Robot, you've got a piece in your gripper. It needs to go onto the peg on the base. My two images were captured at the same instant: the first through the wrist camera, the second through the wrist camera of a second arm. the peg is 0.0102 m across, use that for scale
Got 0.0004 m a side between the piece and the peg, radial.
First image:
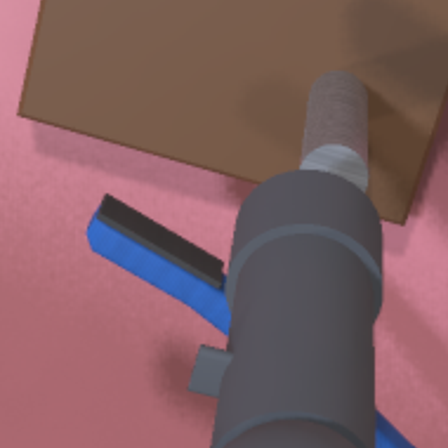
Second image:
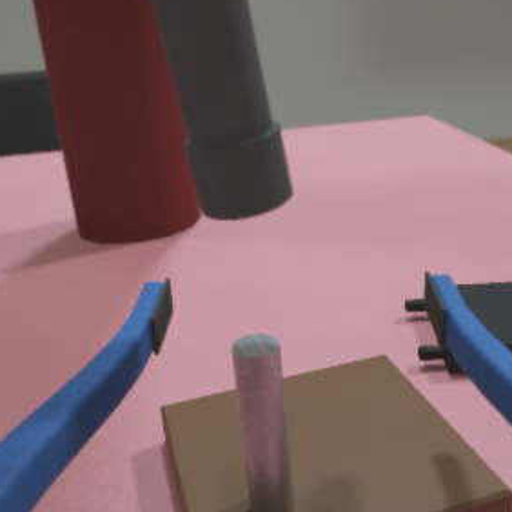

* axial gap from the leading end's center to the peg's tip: 29.9 mm
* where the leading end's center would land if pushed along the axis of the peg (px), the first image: (316, 158)
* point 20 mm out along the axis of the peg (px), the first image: (330, 227)
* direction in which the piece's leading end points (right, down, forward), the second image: [0.18, 0.89, 0.42]
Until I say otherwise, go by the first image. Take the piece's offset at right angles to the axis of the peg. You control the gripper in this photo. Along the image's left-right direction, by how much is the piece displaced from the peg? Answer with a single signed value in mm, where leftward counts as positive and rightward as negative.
+2.8 mm
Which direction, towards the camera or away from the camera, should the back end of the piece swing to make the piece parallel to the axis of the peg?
towards
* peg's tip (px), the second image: (255, 345)
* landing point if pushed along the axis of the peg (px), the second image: (261, 336)
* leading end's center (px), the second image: (247, 201)
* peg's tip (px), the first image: (333, 177)
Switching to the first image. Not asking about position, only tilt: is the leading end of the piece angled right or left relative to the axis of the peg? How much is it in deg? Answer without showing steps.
left, 1 degree
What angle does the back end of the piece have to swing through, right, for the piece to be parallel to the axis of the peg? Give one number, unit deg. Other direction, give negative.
-1
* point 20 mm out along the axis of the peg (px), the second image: (246, 255)
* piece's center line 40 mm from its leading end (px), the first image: (295, 428)
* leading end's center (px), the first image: (308, 234)
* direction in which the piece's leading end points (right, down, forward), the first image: [-0.01, -0.54, 0.84]
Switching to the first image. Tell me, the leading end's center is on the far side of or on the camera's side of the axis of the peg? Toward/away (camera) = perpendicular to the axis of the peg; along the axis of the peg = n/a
camera's side
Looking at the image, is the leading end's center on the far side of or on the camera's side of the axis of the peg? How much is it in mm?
camera's side, 2.8 mm
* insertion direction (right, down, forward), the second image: [0.07, 0.93, 0.35]
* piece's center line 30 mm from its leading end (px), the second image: (211, 48)
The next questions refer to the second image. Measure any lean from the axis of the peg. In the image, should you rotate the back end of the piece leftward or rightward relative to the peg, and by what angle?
Rightward, 7°
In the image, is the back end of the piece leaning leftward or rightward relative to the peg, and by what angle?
Leftward, 7°
